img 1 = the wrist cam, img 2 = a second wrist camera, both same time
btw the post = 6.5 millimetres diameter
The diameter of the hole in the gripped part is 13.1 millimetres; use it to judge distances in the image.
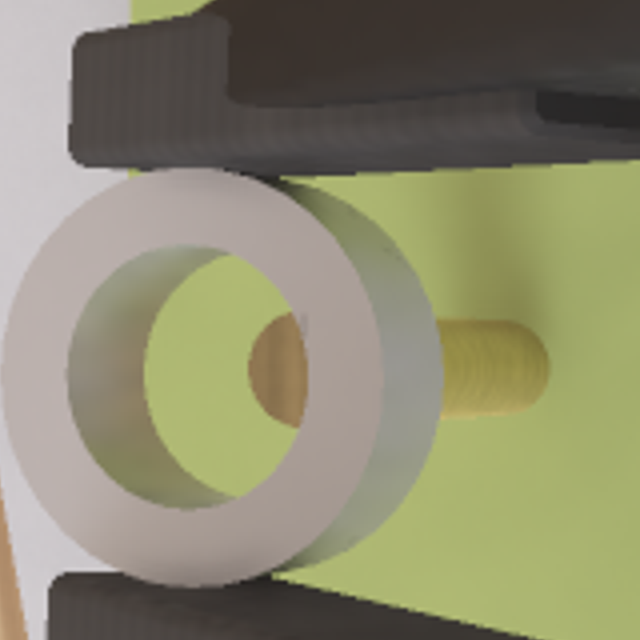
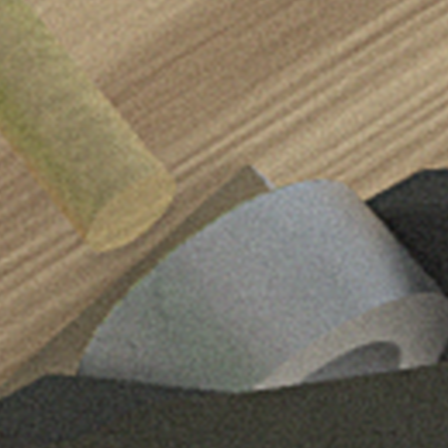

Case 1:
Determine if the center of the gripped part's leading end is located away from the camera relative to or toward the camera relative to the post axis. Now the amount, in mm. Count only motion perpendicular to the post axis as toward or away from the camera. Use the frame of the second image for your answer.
Toward, 0.5 mm
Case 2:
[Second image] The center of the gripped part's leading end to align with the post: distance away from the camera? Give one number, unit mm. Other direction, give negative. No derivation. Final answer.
0.5
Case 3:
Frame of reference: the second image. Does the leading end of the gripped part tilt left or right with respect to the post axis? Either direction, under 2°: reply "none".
none
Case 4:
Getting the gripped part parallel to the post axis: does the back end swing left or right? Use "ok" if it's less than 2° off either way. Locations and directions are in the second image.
ok
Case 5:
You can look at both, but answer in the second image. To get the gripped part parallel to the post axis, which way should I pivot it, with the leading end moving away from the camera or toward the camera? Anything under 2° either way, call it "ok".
ok
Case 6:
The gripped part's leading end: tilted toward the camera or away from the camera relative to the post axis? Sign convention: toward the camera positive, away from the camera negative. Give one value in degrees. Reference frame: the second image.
0
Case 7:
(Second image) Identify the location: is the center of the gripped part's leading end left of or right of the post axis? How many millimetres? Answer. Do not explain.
Right, 0.5 mm
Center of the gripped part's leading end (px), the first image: (256, 374)
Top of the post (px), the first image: (302, 369)
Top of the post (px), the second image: (131, 213)
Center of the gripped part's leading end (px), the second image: (215, 303)
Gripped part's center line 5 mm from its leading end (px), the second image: (266, 365)
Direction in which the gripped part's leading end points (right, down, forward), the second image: [-0.57, -0.71, 0.41]
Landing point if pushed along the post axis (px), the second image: (135, 205)
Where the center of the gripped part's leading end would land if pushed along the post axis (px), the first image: (313, 374)
